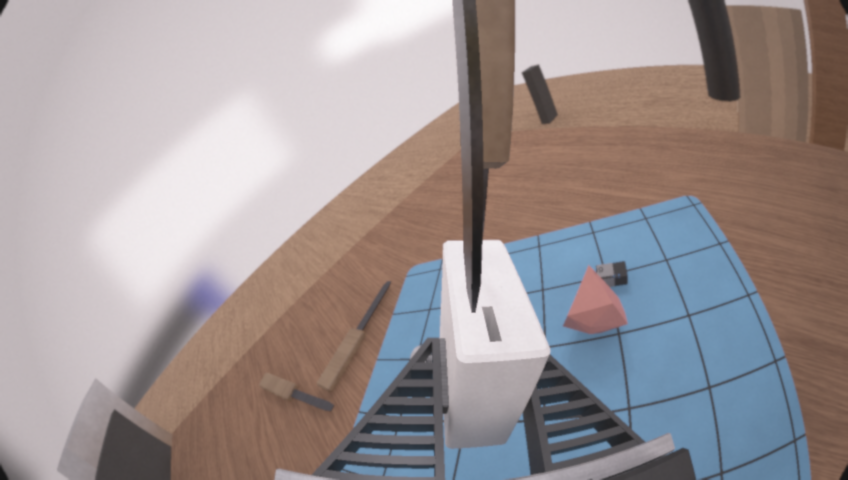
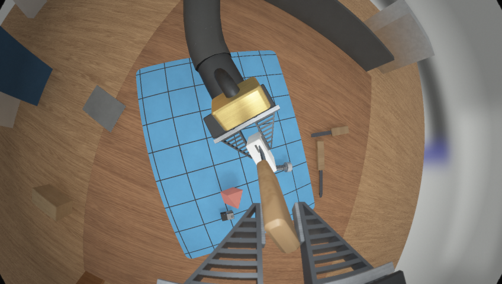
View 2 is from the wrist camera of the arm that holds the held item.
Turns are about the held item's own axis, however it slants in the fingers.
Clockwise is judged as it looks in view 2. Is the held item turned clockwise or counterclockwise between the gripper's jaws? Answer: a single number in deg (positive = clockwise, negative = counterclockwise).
-31
